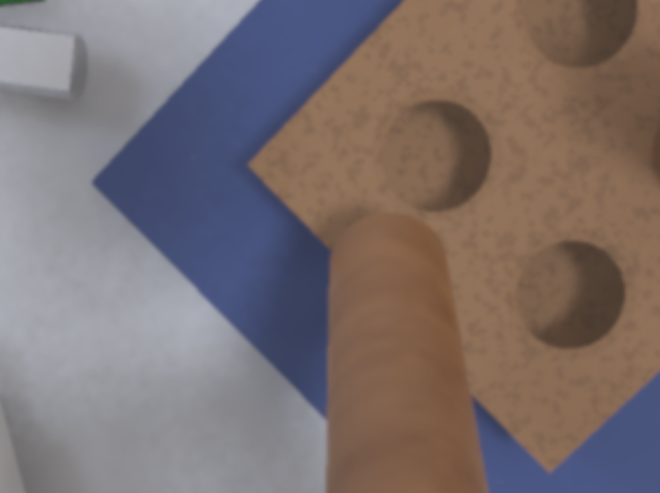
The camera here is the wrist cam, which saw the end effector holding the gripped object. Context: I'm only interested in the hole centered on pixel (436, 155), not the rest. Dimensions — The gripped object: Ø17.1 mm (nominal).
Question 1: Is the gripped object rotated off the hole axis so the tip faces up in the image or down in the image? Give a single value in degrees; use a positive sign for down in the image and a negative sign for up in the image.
-27.5
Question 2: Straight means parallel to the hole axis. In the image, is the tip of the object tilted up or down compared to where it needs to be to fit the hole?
up
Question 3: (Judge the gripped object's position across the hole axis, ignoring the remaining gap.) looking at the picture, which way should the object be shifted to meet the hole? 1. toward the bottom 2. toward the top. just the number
2
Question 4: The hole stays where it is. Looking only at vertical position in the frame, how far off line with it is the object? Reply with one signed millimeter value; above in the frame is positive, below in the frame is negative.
-18 mm
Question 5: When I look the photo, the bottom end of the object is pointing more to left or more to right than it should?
left
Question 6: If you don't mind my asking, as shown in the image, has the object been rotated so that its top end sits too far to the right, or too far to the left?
Its top end sits 2.1° too far to the right.
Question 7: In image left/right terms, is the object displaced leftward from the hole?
Yes
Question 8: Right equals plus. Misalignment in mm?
-8 mm
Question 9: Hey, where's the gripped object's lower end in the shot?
(388, 267)
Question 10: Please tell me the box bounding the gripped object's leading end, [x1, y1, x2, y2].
[330, 212, 446, 319]
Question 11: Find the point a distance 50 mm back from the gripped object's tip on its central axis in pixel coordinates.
(403, 468)
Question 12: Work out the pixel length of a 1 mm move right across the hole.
6.2
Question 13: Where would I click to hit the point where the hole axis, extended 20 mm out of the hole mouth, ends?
(443, 136)
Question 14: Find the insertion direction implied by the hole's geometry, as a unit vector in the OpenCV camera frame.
[0.07, -0.15, 0.99]
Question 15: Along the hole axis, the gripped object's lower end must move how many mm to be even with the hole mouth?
Unclear when looking along the axis: roughly 11 to 30 mm. A side view would settle it.
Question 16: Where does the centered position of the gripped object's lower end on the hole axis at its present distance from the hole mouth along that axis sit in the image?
(443, 136)
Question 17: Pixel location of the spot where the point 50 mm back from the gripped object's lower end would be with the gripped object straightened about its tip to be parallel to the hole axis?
(389, 251)
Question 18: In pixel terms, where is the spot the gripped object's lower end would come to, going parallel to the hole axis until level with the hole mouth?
(387, 271)
